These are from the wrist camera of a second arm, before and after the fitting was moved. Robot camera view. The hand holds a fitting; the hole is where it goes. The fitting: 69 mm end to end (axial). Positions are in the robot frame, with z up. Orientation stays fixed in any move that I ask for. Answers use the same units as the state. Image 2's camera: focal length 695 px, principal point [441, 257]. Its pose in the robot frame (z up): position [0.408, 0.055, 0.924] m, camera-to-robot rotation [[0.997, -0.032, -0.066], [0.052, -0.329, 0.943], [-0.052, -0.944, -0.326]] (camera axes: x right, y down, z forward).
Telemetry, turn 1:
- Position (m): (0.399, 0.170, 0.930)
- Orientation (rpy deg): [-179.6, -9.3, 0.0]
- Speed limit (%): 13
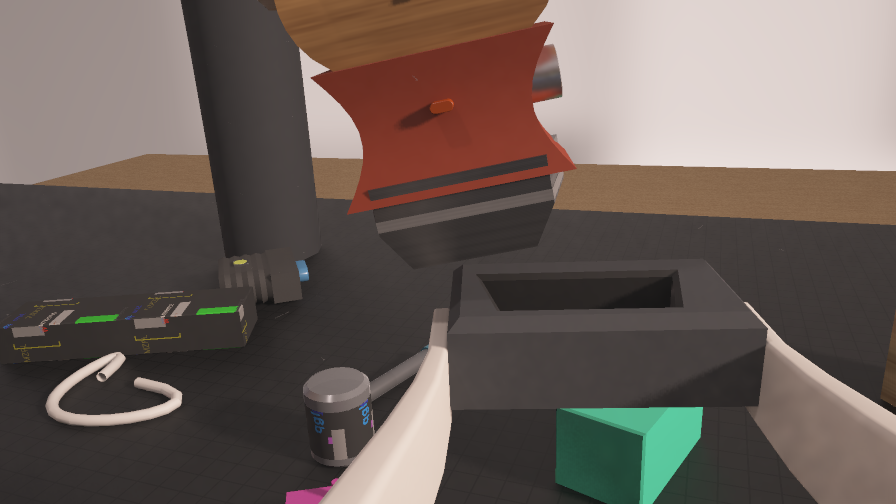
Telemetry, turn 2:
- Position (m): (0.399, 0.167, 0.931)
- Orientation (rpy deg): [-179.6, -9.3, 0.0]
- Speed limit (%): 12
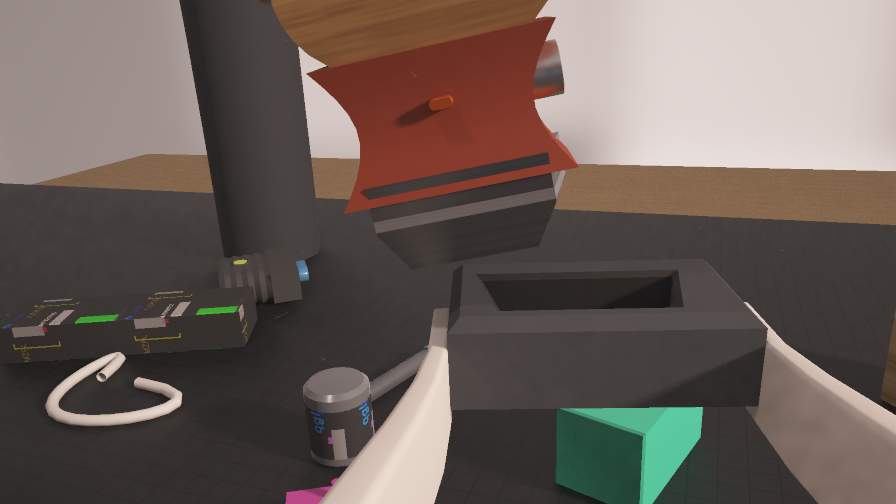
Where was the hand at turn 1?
(0.399, 0.170, 0.930)
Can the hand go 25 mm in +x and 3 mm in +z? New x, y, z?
(0.424, 0.167, 0.934)
